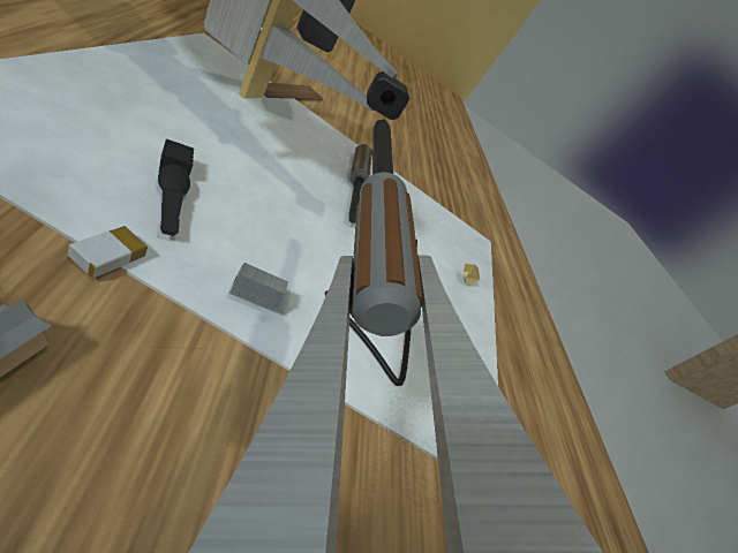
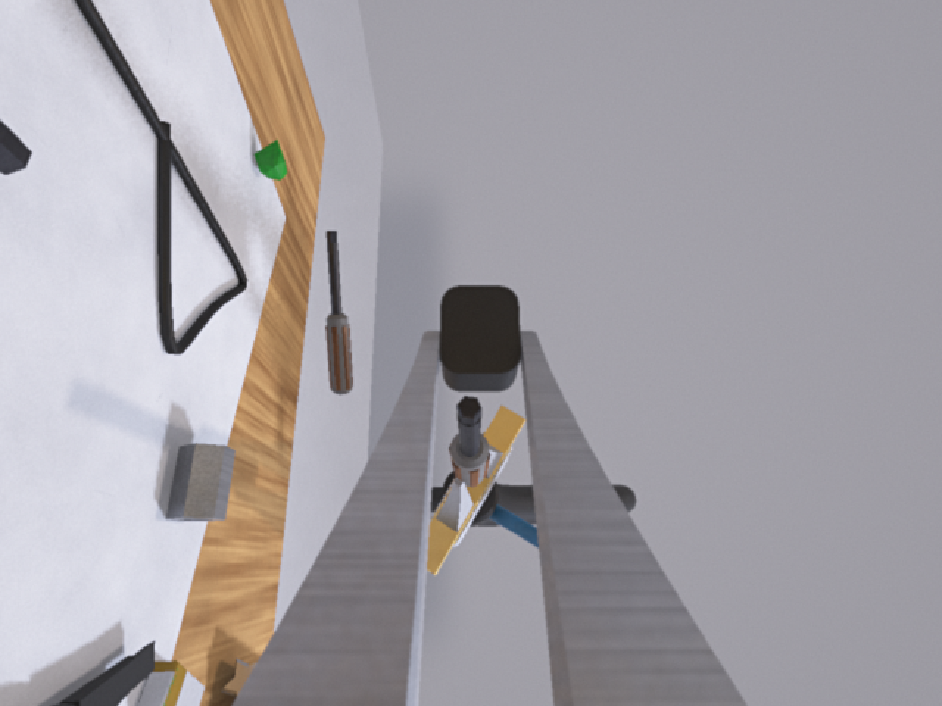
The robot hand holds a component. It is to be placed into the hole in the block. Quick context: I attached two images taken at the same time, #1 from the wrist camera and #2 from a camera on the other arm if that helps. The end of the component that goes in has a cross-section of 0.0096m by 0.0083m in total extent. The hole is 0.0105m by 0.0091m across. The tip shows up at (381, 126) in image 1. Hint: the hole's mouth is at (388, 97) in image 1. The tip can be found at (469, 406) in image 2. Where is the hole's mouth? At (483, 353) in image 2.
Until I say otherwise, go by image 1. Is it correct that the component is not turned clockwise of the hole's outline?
Yes
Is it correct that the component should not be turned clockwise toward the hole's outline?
No
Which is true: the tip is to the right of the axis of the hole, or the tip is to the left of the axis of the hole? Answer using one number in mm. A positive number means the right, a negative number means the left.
-5
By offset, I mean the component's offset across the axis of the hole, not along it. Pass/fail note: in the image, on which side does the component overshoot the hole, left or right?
Left
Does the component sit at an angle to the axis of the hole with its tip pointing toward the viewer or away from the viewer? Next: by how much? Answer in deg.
0 deg
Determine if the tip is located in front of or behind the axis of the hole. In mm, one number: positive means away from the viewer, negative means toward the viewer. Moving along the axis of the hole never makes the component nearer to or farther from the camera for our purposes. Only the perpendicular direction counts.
+2
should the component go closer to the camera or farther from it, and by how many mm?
closer to the camera, 2 mm
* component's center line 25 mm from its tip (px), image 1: (382, 144)
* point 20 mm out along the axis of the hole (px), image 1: (388, 108)
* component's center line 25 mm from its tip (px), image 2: (469, 423)
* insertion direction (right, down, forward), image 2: [0.00, -0.37, -0.93]
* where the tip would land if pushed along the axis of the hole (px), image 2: (468, 362)
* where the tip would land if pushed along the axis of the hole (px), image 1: (381, 101)
